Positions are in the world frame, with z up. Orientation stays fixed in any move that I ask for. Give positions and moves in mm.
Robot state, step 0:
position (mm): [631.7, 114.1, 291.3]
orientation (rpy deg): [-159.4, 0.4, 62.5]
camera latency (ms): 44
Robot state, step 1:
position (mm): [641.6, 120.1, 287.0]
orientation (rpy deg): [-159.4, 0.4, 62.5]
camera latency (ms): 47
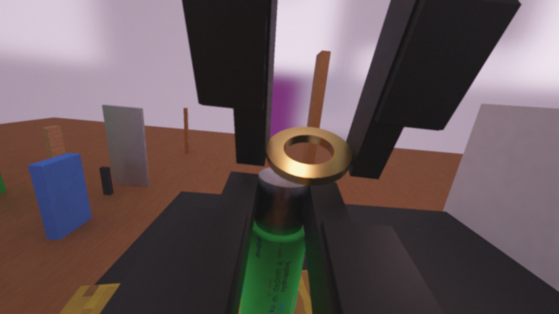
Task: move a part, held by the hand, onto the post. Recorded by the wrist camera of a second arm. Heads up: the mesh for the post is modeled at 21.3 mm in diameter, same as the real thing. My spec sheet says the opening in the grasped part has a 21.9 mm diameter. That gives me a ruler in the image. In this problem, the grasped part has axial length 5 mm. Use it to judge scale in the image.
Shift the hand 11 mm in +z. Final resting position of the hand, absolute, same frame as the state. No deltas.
[641.6, 120.1, 298.0]
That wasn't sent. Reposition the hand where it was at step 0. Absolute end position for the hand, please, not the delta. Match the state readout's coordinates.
[631.7, 114.1, 291.3]
